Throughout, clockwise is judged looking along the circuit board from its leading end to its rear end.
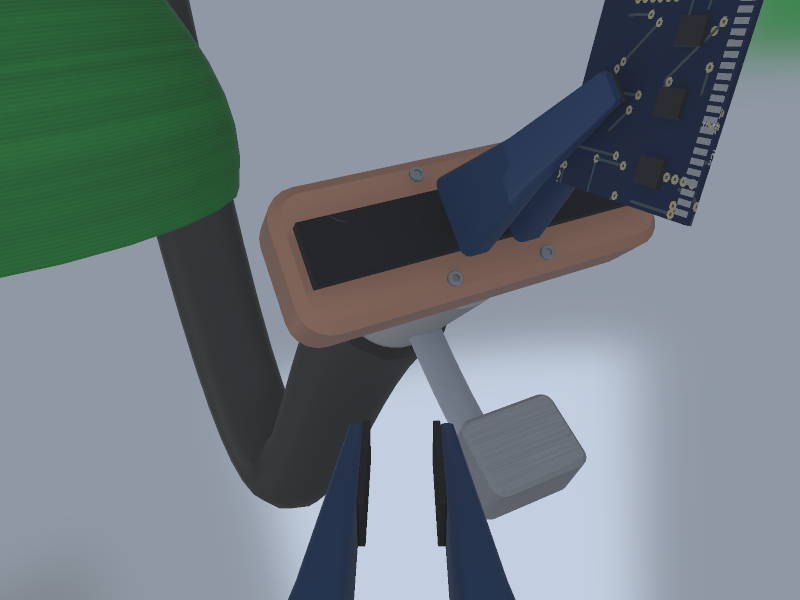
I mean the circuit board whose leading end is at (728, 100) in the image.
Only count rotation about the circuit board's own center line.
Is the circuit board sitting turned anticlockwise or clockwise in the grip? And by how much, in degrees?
20° clockwise
